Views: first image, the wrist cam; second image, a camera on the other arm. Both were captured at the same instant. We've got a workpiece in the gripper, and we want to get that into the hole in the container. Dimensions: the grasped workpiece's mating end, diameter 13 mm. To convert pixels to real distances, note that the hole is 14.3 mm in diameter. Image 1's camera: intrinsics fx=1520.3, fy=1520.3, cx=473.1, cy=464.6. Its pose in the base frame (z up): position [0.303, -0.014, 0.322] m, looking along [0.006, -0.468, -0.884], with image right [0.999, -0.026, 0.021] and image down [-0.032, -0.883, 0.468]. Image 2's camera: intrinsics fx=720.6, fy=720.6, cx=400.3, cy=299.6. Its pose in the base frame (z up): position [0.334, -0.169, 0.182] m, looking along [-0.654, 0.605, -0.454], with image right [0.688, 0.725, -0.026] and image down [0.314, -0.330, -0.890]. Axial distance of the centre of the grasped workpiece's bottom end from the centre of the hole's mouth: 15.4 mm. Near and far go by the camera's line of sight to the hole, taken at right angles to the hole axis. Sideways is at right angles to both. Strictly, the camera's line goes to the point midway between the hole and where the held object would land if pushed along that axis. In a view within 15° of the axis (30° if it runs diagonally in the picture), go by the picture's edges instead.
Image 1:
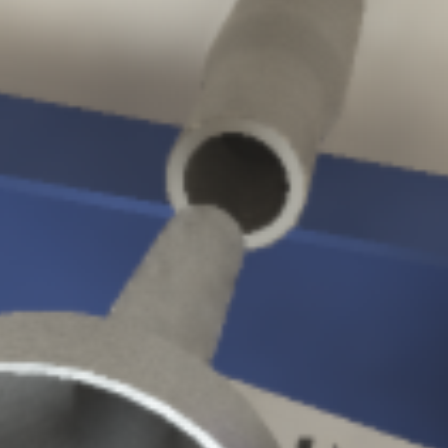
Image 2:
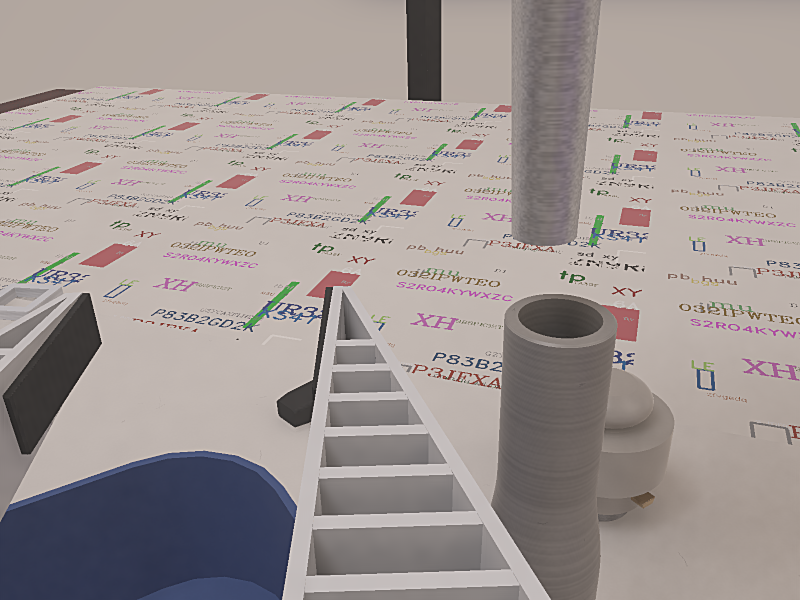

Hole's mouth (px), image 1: [236, 184]
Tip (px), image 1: [204, 243]
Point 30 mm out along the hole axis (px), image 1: [206, 262]
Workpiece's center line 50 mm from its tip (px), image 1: [122, 417]
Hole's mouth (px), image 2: [560, 317]
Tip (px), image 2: [543, 234]
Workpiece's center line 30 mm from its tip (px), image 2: [553, 36]
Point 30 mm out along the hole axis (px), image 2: [575, 143]
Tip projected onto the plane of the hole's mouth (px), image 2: [538, 318]
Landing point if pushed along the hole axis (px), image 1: [219, 205]

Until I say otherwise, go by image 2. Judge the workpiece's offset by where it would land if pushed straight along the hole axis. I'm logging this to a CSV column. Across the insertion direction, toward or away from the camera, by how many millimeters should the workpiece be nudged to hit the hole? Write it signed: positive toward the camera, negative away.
-0.9

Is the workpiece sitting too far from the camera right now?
No

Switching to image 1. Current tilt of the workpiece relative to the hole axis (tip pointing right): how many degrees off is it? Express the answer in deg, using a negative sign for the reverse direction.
1

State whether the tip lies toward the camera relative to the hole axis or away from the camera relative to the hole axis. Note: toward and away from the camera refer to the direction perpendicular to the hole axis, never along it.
Away

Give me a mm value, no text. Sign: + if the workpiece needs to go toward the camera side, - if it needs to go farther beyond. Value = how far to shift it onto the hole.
3.7
